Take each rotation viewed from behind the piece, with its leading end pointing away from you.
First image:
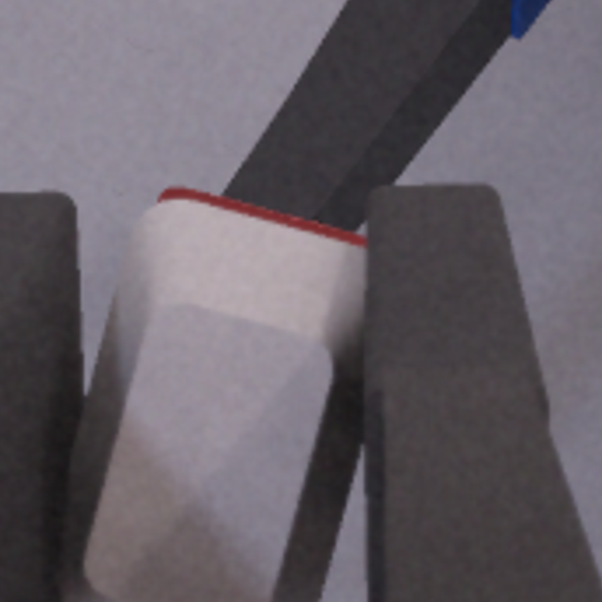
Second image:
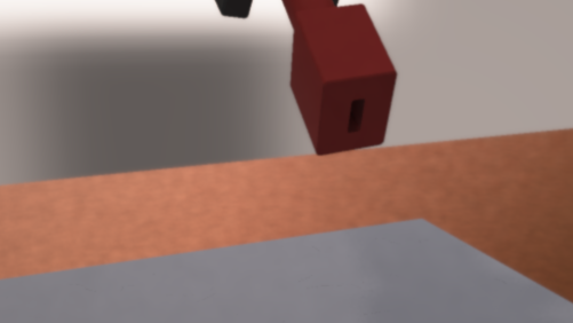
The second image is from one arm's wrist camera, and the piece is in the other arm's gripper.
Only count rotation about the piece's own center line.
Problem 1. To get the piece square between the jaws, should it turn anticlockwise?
Yes
